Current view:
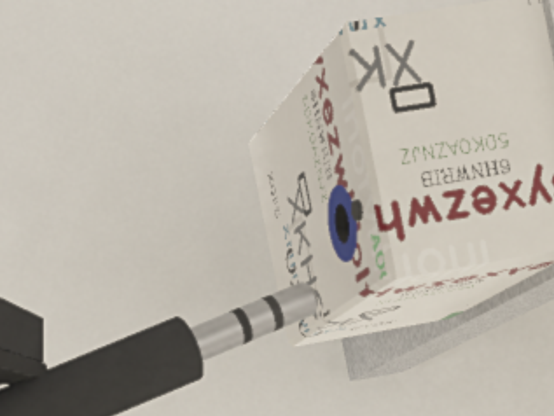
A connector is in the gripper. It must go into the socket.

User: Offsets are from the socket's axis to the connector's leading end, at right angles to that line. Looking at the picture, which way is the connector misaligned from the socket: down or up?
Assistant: Down
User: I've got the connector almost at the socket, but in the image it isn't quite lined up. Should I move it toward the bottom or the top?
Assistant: top
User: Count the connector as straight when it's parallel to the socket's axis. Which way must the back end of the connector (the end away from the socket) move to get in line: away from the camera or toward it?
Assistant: Away from the camera
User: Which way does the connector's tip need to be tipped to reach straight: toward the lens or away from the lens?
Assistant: Toward the lens, by 5.1°.
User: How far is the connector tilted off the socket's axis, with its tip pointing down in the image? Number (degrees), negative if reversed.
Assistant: -11.5
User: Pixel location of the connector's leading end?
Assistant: (311, 296)
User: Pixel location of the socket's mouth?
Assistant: (342, 223)
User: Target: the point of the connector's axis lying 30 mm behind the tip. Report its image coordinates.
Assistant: (40, 409)
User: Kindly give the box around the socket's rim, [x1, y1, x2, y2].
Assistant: [334, 203, 349, 243]
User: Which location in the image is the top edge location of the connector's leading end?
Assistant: (307, 284)
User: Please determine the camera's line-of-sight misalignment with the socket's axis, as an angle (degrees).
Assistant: 68.7°
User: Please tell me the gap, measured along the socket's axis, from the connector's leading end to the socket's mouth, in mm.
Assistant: 4.0 mm
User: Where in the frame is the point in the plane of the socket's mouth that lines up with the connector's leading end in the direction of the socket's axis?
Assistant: (349, 290)
